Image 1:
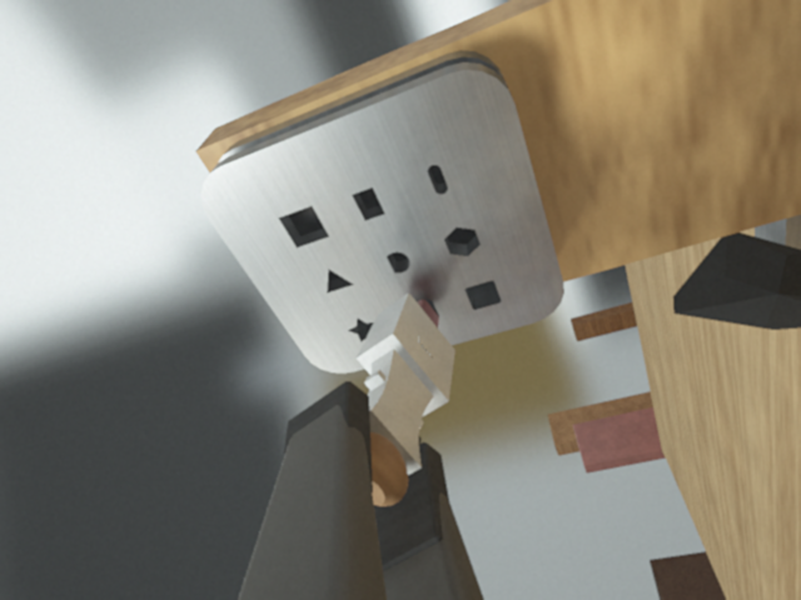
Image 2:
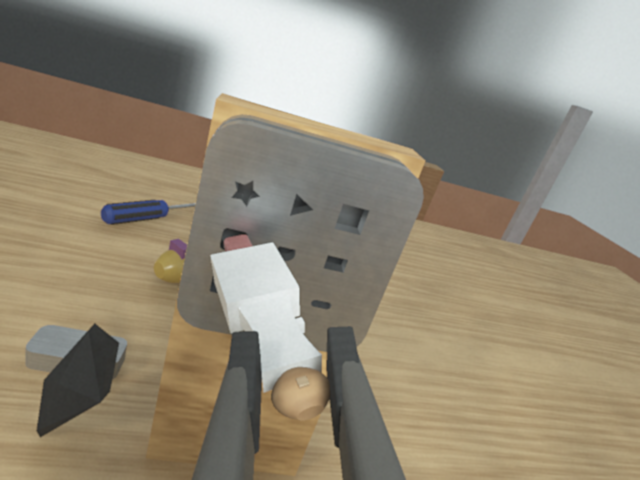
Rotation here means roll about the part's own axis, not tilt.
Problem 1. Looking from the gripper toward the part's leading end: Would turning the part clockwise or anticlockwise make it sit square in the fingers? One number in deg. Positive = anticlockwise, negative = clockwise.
0
